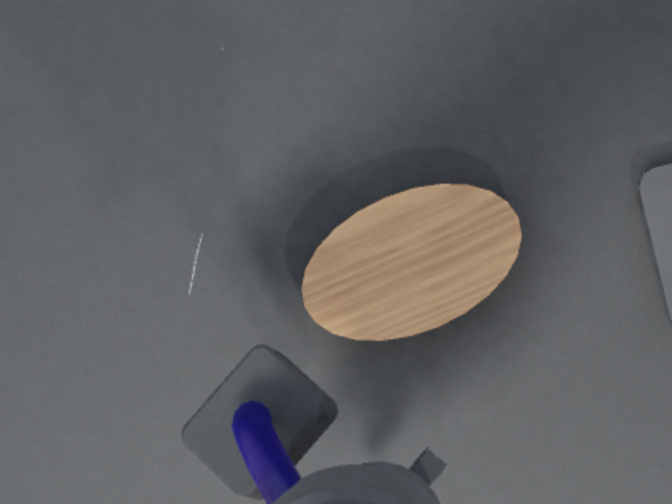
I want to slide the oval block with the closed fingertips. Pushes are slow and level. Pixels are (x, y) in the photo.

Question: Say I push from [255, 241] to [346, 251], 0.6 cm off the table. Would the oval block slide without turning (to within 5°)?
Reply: Yes
